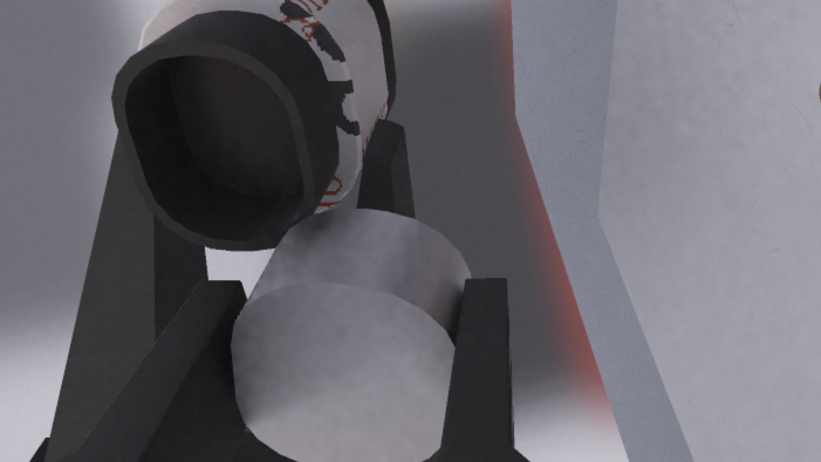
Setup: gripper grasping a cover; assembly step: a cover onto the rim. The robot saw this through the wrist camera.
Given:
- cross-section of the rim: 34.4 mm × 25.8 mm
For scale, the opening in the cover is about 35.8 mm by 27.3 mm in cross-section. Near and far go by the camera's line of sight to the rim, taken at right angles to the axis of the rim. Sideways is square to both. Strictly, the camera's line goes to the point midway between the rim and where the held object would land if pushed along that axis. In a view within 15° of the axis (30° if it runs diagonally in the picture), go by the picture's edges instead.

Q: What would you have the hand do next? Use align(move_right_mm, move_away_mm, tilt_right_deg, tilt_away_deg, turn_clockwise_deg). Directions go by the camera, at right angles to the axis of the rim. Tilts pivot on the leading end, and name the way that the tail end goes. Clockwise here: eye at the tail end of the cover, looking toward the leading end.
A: align(-30.2, -12.4, -1, -3, -10)
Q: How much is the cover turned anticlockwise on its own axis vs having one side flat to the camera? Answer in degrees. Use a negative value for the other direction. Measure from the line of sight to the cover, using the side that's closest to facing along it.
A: +11
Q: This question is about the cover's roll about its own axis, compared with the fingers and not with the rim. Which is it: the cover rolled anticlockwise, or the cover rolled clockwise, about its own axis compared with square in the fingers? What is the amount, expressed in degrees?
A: clockwise, 10°
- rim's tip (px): (217, 155)
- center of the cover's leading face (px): (372, 306)
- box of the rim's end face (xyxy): [111, 40, 315, 251]
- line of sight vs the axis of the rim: 39°
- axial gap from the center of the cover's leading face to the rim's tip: 2.1 mm
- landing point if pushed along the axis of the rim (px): (375, 297)
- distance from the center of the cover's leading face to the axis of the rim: 32.7 mm
